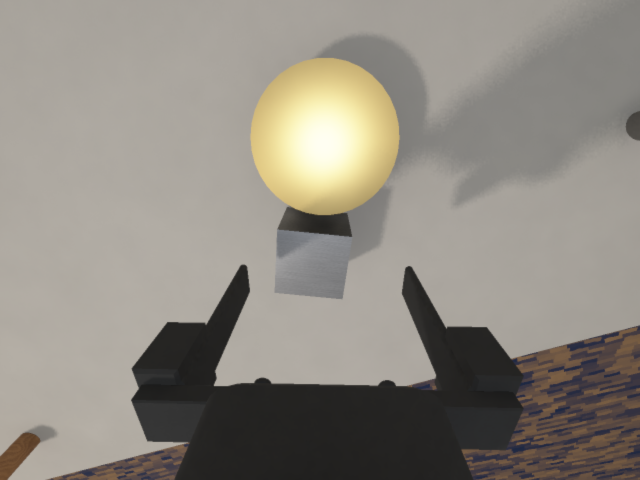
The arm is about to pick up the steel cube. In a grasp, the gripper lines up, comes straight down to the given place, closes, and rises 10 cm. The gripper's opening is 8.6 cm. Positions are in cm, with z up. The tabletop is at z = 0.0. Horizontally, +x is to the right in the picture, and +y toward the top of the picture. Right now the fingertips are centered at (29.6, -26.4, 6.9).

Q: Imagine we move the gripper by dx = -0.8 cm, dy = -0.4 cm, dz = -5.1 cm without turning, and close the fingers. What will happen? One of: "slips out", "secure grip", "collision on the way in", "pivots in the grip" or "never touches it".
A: secure grip

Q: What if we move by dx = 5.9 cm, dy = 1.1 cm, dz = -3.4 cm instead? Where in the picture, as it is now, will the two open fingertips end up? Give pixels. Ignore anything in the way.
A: (350, 237) and (483, 238)

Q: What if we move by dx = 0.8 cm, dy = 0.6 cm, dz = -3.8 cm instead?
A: (274, 241) and (402, 242)
